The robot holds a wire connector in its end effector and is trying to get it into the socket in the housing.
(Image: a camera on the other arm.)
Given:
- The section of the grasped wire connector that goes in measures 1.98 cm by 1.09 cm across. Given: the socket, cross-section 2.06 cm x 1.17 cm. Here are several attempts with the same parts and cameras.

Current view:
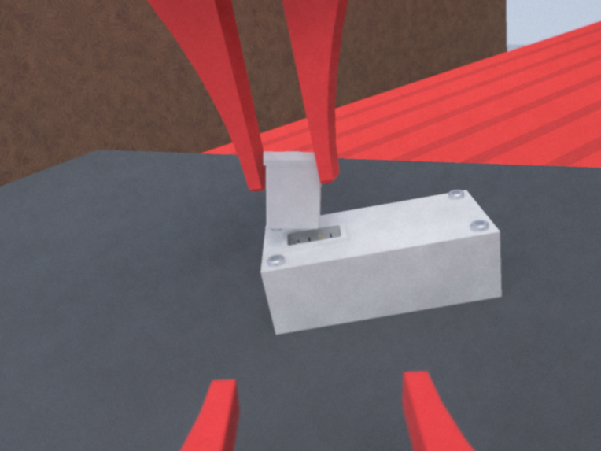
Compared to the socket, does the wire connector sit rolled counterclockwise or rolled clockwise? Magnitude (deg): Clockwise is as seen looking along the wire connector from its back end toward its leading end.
counterclockwise, 2°

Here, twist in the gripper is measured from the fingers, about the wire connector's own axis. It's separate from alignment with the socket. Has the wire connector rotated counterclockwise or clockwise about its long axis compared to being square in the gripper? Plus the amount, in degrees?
counterclockwise, 20°

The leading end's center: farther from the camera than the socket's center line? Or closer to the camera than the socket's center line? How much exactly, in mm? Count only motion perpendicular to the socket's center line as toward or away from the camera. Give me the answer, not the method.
farther, 2 mm

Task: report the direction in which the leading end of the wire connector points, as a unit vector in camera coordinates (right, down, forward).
[-0.04, 0.89, 0.45]

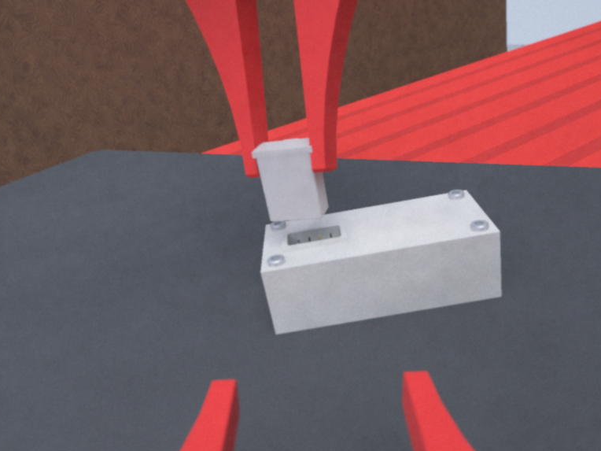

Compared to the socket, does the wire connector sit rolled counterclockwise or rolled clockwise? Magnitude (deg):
clockwise, 16°

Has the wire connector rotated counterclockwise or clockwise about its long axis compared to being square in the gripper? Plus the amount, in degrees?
counterclockwise, 11°

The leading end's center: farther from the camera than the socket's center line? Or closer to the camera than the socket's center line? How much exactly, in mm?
closer, 4 mm

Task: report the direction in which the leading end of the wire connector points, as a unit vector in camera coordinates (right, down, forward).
[0.16, 0.87, 0.47]

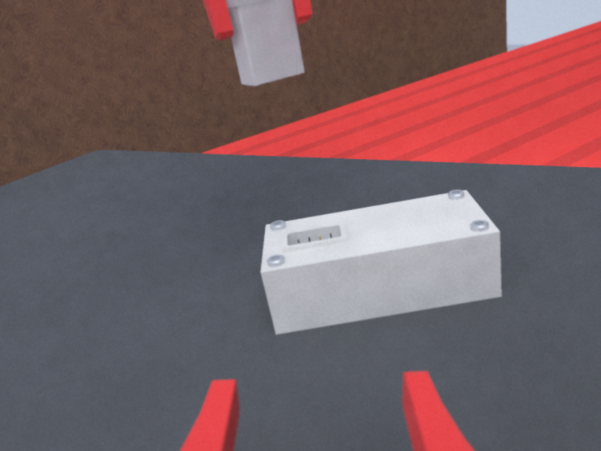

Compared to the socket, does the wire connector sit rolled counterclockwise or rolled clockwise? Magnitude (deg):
counterclockwise, 30°

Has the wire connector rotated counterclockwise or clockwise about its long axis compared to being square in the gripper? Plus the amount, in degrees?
counterclockwise, 15°

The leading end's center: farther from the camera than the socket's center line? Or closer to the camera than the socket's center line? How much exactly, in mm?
farther, 5 mm

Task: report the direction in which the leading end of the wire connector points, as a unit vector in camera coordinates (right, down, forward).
[0.16, 0.87, 0.47]

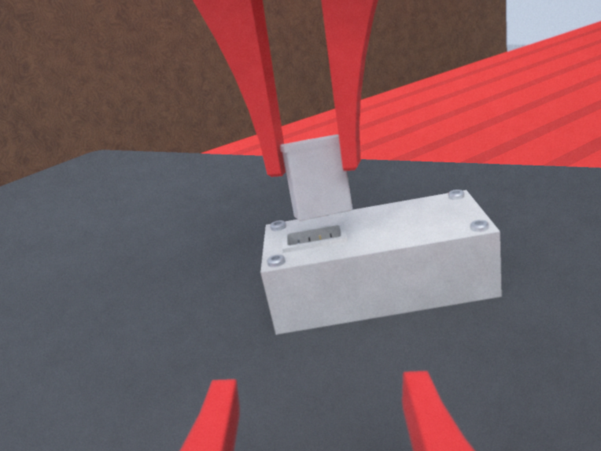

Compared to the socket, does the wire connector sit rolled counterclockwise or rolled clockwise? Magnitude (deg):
counterclockwise, 12°

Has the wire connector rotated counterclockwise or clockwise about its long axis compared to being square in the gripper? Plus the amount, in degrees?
counterclockwise, 25°

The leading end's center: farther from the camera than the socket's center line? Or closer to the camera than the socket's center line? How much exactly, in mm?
closer, 7 mm

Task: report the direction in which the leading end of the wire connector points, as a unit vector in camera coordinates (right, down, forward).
[0.16, 0.94, 0.31]

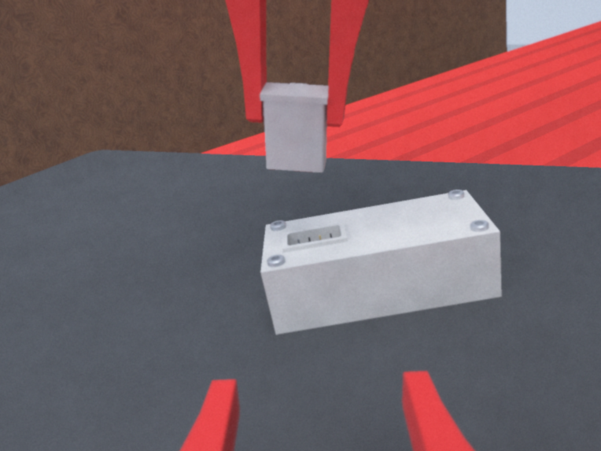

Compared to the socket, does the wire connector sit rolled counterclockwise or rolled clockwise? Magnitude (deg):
clockwise, 9°

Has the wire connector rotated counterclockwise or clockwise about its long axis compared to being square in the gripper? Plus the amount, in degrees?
0°

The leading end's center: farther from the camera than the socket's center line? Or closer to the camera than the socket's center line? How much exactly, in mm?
closer, 5 mm

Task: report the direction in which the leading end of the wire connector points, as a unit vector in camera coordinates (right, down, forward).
[-0.02, 0.80, 0.61]

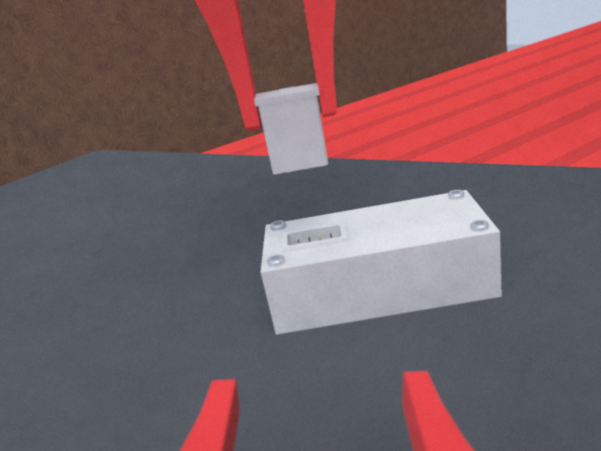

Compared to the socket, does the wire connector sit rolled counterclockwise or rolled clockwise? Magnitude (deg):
0°

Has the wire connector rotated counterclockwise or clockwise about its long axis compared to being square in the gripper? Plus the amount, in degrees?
0°

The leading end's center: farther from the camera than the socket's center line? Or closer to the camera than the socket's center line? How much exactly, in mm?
0 mm

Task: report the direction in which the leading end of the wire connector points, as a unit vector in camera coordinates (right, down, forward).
[0.16, 0.87, 0.47]
